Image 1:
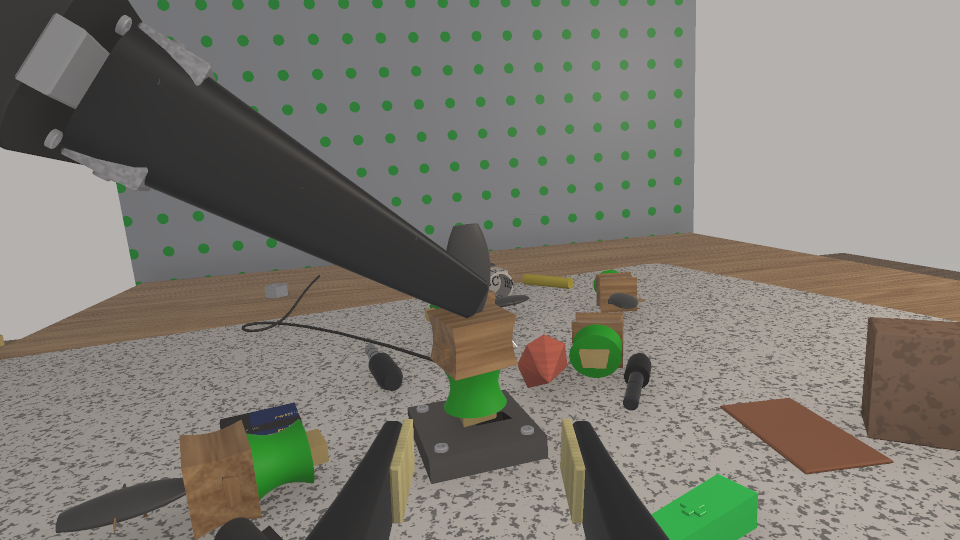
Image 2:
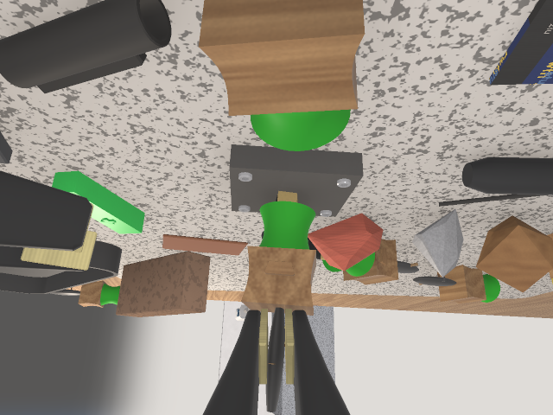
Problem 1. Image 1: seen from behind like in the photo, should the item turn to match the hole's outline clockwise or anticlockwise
clockwise
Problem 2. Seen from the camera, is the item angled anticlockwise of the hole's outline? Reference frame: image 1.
Yes
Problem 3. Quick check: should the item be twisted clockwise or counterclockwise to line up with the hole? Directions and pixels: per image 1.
clockwise
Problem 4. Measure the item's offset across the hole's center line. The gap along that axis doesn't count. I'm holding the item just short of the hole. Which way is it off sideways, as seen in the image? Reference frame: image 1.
Left.
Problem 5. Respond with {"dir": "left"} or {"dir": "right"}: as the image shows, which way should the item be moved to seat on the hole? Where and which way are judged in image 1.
{"dir": "right"}
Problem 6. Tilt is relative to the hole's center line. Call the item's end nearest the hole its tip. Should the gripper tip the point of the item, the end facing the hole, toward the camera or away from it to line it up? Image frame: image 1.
Toward the camera
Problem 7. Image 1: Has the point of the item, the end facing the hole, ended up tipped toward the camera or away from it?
Away from it
